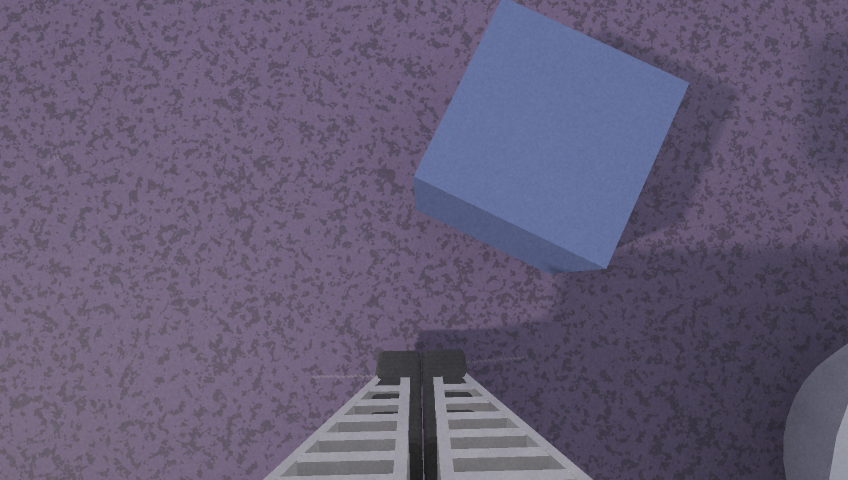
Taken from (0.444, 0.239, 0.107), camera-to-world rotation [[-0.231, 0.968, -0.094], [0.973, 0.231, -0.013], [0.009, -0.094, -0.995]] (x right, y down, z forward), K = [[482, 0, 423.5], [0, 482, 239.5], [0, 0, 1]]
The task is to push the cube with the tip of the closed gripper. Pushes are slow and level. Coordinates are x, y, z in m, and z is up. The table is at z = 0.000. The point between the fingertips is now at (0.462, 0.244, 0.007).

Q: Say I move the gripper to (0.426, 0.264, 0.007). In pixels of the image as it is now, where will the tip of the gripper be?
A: (555, 227)

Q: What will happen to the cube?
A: It slides, and turns counterclockwise by about 30° (seen from above).
